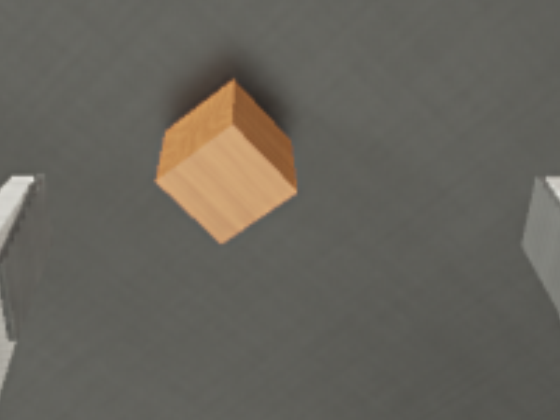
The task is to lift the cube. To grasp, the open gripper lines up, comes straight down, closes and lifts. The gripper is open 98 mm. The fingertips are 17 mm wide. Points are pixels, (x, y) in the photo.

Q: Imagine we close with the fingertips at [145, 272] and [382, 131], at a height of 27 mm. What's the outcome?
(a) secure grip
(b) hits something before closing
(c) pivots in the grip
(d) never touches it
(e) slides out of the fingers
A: a
